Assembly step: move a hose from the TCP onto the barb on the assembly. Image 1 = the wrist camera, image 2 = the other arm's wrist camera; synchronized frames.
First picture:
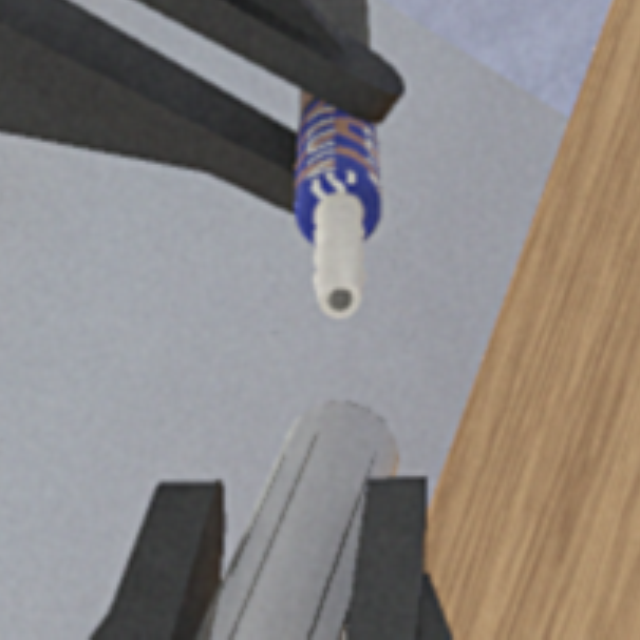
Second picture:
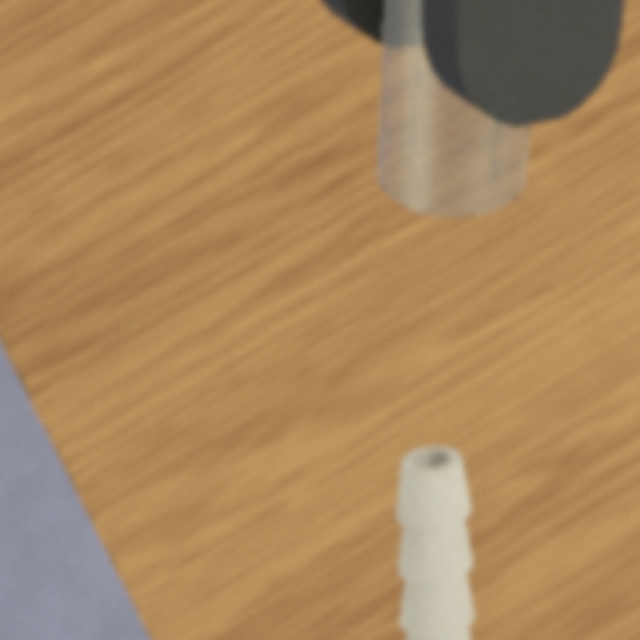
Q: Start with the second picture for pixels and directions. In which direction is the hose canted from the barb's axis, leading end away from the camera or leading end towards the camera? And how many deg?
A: 14° away

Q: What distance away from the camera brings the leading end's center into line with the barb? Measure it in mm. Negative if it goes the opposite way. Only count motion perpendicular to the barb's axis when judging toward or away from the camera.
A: -1.0

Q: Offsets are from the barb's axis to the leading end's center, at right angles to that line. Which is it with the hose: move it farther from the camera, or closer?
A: Move it closer to the camera, 1.0 mm.

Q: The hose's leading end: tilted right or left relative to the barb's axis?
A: left

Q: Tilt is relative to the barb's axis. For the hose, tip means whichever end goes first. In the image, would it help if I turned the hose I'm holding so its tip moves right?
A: Yes

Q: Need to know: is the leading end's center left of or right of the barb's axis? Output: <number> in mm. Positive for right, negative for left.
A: 1.8

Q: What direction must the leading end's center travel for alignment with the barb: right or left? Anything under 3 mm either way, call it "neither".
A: neither
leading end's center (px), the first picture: [343, 451]
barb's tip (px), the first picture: [340, 299]
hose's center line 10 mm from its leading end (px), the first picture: [308, 540]
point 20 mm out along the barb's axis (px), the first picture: [342, 448]
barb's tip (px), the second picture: [431, 459]
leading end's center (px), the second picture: [451, 180]
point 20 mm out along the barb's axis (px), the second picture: [420, 148]
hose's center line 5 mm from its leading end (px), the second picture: [456, 107]
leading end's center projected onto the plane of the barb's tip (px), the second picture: [460, 449]
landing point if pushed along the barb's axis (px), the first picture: [341, 320]

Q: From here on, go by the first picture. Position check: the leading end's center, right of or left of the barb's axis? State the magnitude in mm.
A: 0.0 mm

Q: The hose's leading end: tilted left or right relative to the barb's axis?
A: right

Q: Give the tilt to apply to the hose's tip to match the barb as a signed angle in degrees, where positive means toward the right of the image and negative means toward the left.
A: -14°
